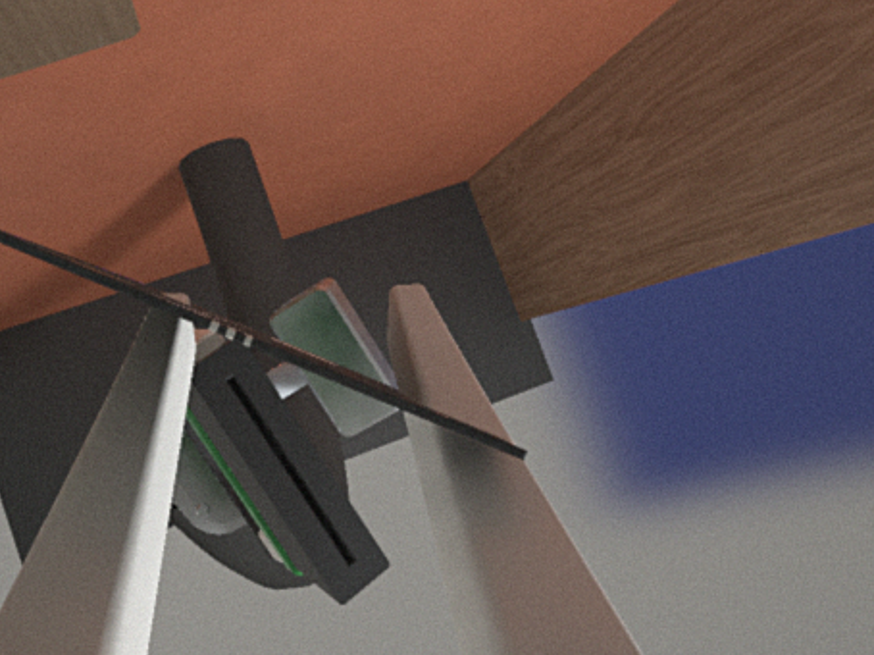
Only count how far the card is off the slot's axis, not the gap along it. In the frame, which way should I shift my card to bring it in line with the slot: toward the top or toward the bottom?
bottom

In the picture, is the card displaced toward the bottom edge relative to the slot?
No

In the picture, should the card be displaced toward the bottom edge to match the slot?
Yes

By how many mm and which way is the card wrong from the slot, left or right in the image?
13.7 mm left

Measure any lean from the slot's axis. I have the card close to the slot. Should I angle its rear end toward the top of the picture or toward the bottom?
Top

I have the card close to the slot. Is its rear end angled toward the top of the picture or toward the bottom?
Bottom

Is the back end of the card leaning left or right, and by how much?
Left, 16°

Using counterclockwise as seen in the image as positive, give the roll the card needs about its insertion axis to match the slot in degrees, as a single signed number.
-34

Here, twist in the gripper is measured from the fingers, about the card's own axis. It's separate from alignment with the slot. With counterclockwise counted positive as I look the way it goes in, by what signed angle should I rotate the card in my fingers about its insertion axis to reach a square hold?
25°
